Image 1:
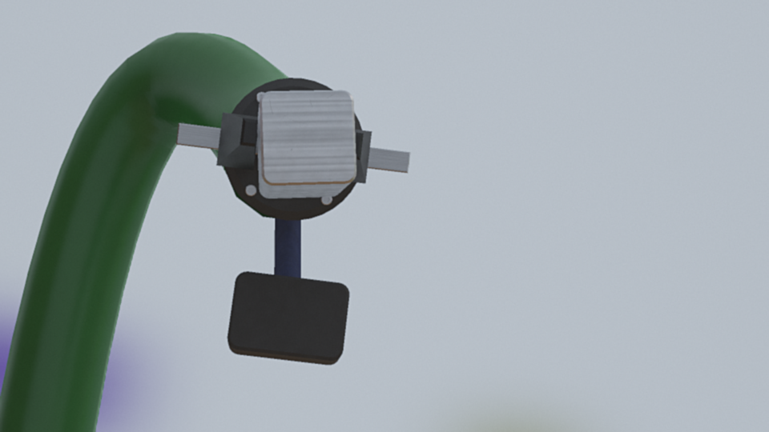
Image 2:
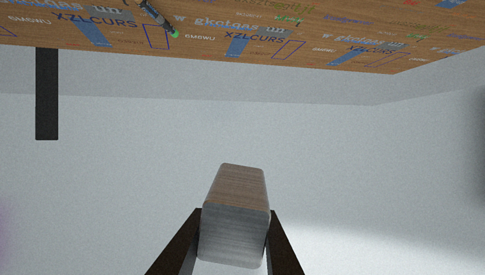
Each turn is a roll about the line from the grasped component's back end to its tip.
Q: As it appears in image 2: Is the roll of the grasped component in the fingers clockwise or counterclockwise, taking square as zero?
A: clockwise
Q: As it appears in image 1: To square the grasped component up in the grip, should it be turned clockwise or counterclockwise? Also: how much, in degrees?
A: clockwise, 9°
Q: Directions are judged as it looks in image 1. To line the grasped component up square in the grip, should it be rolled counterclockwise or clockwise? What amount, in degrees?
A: clockwise, 9°
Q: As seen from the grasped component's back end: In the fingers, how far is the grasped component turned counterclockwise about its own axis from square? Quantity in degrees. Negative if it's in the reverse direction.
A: -9
